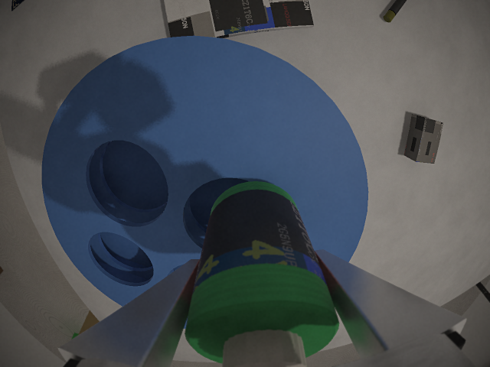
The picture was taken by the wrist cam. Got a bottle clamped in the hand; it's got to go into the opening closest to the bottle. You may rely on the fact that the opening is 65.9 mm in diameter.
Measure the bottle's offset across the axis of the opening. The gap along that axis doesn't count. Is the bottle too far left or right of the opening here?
right
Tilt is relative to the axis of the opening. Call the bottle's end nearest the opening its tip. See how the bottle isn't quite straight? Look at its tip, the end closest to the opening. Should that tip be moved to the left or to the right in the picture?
Left
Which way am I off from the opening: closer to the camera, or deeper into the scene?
Closer to the camera.
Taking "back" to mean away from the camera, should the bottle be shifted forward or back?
back
